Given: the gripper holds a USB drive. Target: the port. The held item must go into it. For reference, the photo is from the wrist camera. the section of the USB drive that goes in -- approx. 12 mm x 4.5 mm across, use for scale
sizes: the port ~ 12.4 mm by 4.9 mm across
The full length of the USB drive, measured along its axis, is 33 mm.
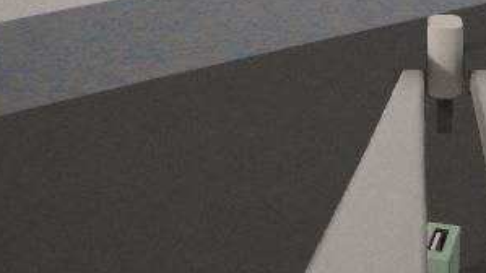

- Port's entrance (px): (438,239)
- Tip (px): (443,124)
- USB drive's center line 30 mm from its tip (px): (445,30)
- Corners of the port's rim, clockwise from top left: (435,228), (449,230), (441,251), (426,249)
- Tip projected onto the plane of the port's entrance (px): (441,232)
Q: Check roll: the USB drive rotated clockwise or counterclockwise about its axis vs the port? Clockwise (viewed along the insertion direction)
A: Counterclockwise
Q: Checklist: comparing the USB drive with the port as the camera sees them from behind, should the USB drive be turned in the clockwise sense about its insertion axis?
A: Yes
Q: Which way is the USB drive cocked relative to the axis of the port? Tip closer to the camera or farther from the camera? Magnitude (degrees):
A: 0°
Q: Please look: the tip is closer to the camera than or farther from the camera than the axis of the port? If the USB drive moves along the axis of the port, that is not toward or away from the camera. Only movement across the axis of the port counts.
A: Farther
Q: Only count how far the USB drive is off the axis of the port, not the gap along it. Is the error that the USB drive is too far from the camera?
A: Yes
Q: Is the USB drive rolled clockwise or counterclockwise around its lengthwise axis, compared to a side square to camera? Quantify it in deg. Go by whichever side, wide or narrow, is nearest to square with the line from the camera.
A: Counterclockwise, 3°
